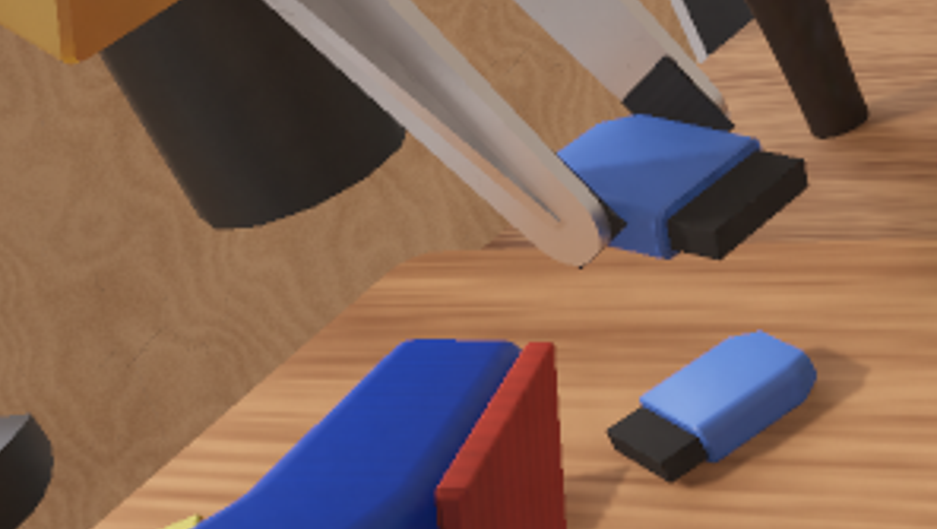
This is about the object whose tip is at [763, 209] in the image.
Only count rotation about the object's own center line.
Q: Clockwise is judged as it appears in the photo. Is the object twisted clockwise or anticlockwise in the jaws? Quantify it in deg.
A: clockwise, 5 deg
